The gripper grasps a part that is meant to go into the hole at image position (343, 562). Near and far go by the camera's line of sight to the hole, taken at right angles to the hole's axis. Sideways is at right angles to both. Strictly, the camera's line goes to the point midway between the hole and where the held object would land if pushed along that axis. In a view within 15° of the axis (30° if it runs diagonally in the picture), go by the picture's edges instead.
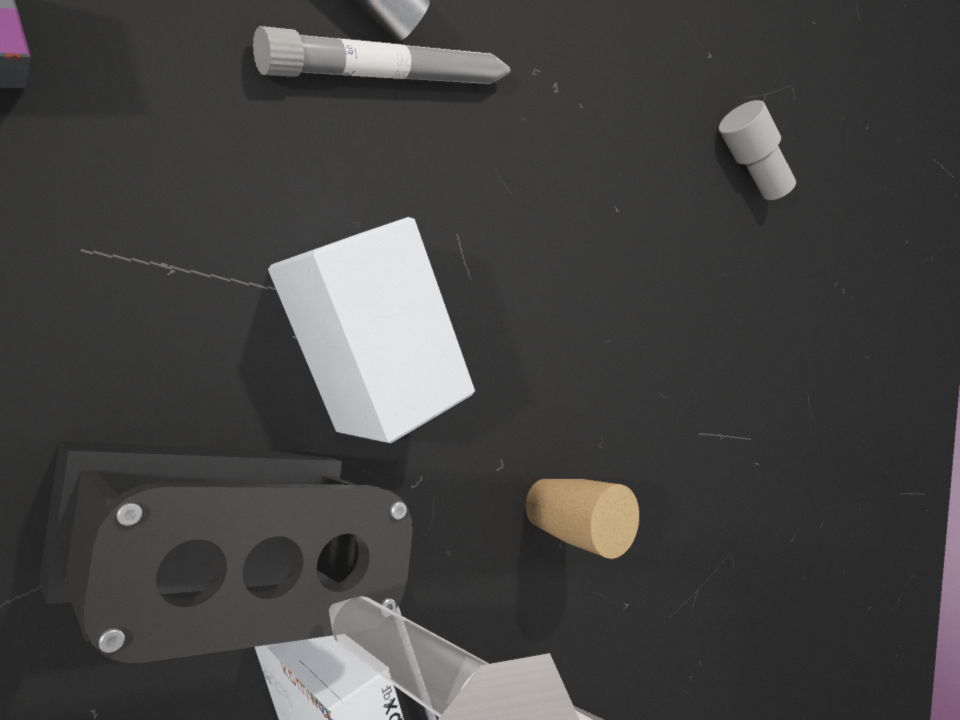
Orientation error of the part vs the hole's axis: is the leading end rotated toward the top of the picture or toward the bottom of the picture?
Down
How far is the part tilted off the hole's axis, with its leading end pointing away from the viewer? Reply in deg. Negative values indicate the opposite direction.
-1
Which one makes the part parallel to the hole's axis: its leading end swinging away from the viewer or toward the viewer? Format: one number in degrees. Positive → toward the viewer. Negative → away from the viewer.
-1
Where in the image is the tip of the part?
(334, 609)
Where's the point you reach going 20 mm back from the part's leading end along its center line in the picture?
(378, 637)
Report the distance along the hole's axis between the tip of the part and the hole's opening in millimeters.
6 mm
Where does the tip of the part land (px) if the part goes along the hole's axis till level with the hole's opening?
(324, 602)
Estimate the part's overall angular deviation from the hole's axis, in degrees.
2 degrees
